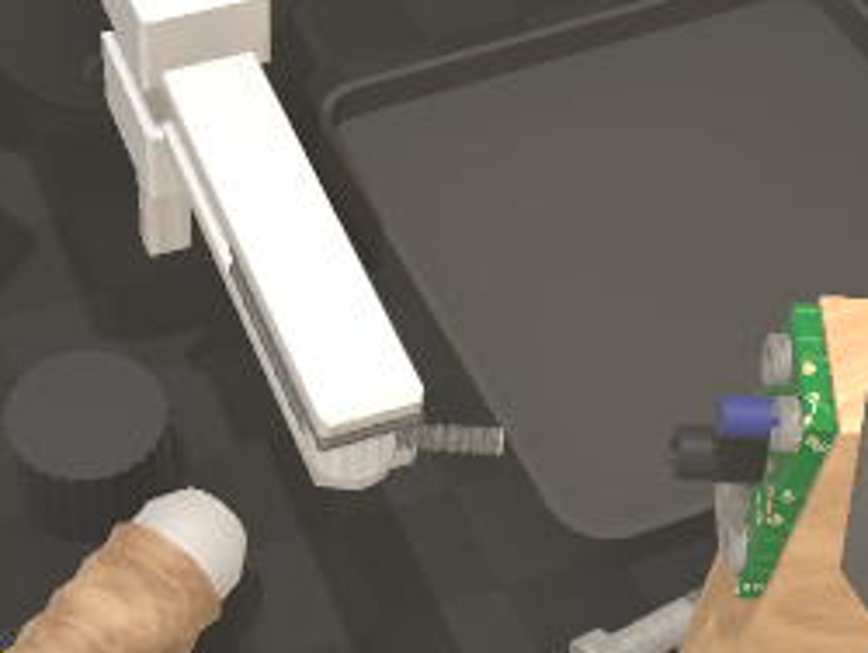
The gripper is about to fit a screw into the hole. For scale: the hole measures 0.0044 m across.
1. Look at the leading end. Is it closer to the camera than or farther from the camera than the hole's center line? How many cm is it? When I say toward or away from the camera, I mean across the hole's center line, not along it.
Hard to tell from this view: somewhere between 0.80 cm closer and 0.30 cm farther. A closer look or another angle would help.
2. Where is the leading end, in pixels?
[502, 441]
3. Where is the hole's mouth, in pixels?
[673, 451]
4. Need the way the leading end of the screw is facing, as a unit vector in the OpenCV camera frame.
[1.00, 0.06, -0.04]
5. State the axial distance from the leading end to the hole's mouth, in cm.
2.28
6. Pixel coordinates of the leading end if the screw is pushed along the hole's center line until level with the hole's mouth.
[673, 451]
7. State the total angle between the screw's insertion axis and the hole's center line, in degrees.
0
